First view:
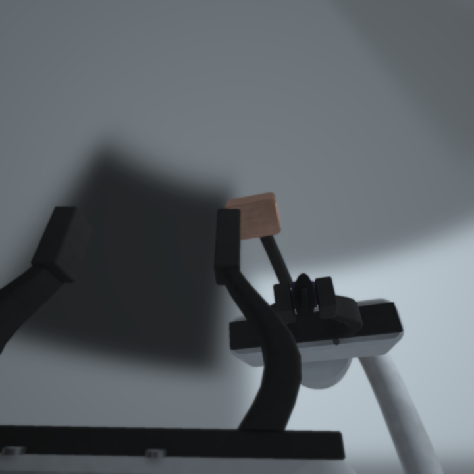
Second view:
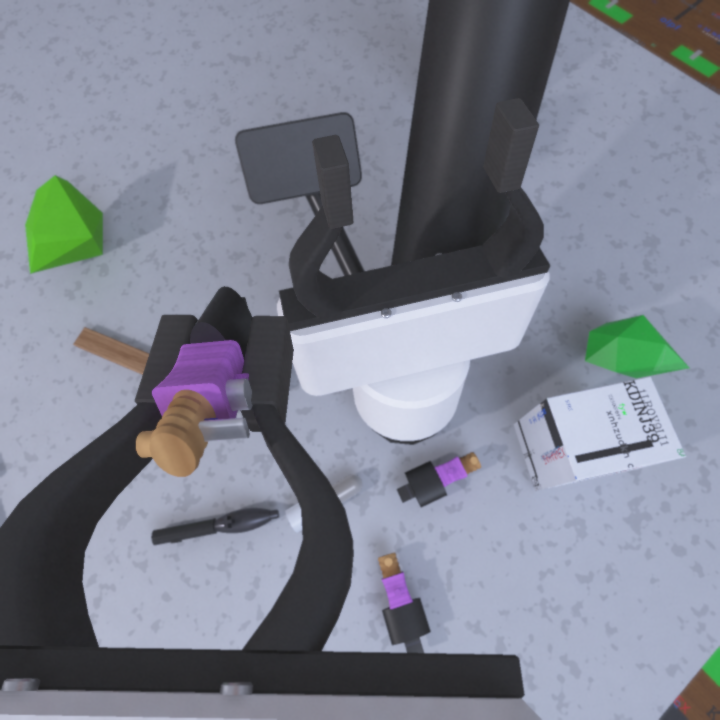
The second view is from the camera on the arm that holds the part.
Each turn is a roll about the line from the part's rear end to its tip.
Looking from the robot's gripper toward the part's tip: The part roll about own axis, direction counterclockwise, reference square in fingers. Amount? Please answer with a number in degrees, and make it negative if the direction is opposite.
7.2
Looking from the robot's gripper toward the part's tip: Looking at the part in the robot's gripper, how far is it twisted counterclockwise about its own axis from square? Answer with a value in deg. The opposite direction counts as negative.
7.2
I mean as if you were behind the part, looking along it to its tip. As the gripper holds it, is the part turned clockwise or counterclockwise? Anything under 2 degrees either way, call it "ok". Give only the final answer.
counterclockwise
